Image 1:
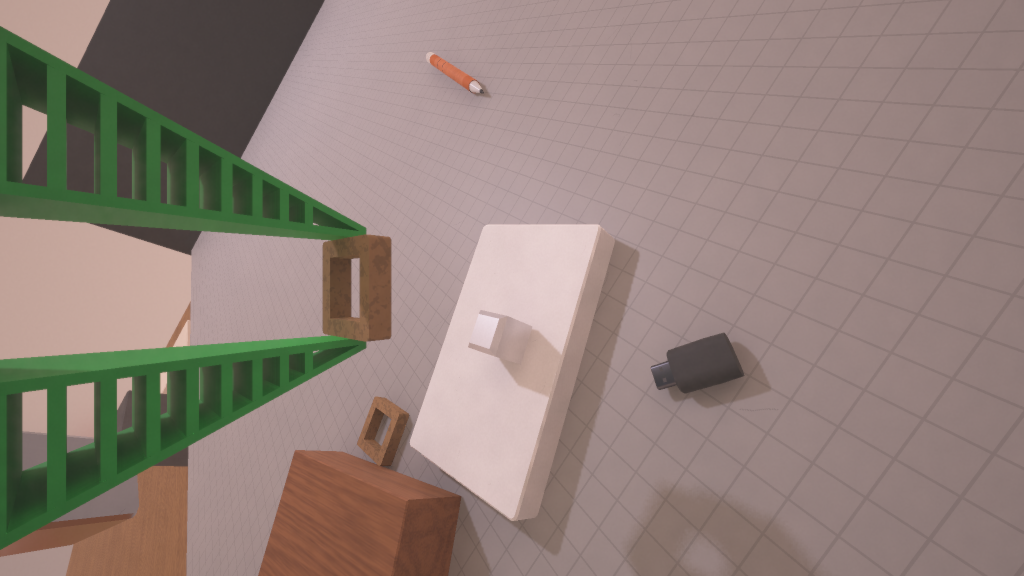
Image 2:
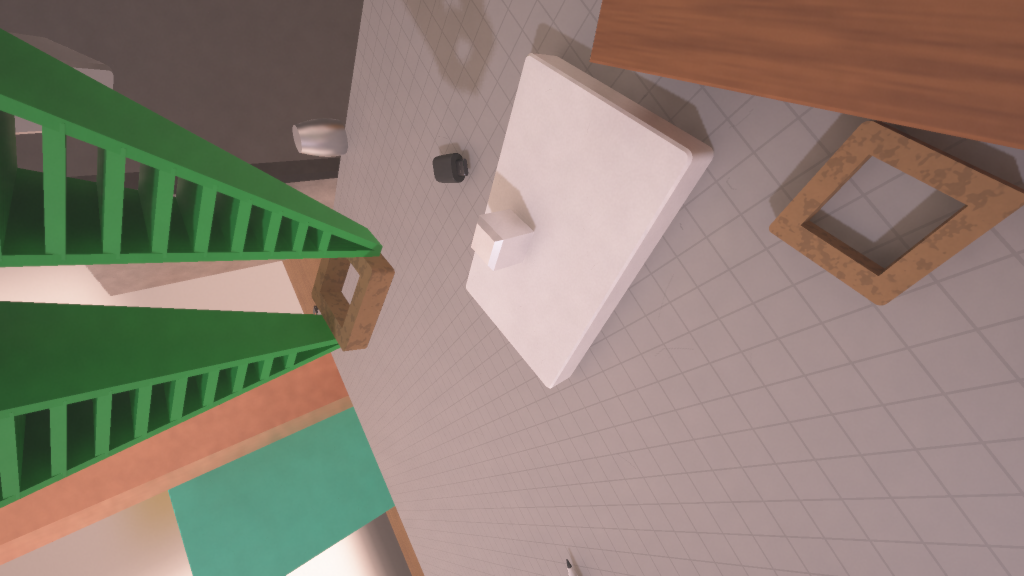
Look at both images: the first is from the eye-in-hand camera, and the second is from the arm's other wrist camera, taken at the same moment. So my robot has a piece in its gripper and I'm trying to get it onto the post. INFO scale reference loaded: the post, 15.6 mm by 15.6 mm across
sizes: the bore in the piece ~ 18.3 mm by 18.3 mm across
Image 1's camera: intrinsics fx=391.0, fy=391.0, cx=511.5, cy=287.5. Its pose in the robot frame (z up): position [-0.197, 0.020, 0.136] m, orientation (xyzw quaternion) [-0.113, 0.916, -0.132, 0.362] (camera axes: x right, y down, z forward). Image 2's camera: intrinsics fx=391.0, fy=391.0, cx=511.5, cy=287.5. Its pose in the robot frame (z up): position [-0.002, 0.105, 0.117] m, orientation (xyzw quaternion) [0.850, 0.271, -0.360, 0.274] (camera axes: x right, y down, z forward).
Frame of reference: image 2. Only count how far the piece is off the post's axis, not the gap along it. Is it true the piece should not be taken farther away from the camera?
No

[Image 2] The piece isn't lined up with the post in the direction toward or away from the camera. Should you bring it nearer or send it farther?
Farther

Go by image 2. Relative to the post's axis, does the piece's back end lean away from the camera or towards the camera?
towards

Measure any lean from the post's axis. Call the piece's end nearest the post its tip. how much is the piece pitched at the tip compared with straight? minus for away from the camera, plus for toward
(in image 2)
-12.0°

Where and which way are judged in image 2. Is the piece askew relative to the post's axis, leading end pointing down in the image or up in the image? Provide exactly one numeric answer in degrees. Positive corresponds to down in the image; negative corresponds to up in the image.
+14.7

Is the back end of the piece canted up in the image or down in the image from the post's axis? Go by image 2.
up

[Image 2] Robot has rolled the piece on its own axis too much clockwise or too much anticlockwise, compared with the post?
anticlockwise

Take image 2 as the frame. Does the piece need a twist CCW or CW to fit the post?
It needs a 6.8° twist CW.

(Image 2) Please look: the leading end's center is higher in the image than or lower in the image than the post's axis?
lower
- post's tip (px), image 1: [483, 330]
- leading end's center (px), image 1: [366, 287]
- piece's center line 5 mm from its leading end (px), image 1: [350, 287]
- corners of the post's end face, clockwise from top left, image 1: [478, 313], [499, 318], [489, 349], [469, 342]
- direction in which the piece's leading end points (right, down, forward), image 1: [0.66, 0.00, 0.75]
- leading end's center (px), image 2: [360, 284]
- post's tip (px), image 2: [482, 244]
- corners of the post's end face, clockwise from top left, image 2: [476, 223], [494, 241], [487, 265], [471, 247]
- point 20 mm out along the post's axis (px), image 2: [436, 256]
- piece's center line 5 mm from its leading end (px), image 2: [344, 284]
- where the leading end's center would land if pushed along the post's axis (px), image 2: [487, 250]
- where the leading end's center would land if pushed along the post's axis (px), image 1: [478, 328]

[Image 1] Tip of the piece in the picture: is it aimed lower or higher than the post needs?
higher

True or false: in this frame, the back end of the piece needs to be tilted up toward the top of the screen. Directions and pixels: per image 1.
True
